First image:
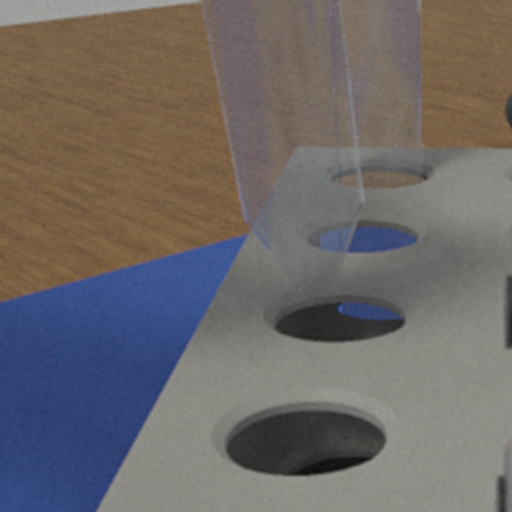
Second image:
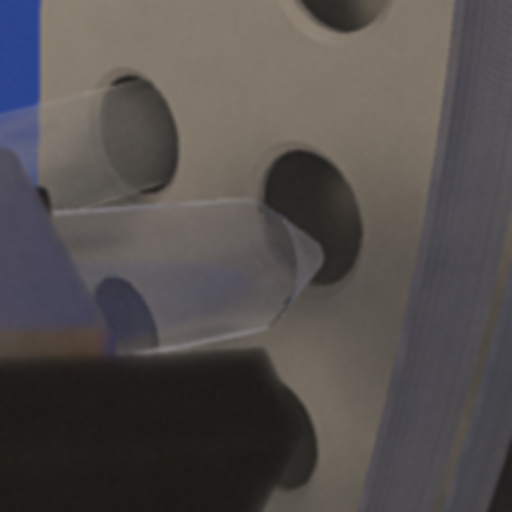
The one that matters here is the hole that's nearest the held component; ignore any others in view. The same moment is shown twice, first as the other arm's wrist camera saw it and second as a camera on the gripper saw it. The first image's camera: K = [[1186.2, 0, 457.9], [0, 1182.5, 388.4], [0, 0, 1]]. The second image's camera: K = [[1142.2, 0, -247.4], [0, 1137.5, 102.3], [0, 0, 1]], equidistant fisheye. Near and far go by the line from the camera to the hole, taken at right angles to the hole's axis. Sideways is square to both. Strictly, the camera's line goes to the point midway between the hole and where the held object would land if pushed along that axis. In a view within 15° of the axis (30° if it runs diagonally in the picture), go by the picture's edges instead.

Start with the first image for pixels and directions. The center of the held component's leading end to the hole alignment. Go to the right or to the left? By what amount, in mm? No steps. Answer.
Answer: 3.4 mm right
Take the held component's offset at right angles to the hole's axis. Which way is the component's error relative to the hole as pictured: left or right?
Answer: Left
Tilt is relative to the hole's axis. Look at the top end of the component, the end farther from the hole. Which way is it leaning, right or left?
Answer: Left
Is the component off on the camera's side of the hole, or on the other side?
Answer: the other side
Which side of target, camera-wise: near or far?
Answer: Far.
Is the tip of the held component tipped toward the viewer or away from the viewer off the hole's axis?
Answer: away
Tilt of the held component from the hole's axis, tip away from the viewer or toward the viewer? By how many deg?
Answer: 13.1° away
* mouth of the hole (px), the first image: (339, 311)
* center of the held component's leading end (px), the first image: (317, 293)
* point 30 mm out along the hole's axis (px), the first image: (331, 126)
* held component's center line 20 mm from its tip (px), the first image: (300, 186)
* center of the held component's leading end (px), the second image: (310, 256)
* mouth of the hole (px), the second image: (301, 221)
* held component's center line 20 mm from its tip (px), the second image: (228, 268)
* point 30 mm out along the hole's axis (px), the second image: (155, 278)
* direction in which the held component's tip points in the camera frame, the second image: [0.89, 0.01, 0.46]
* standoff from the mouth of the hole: 1.6 mm
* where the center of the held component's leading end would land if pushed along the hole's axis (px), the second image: (317, 253)
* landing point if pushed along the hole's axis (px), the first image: (318, 302)
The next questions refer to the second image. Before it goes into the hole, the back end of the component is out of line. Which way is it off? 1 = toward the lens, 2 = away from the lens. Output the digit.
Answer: 1
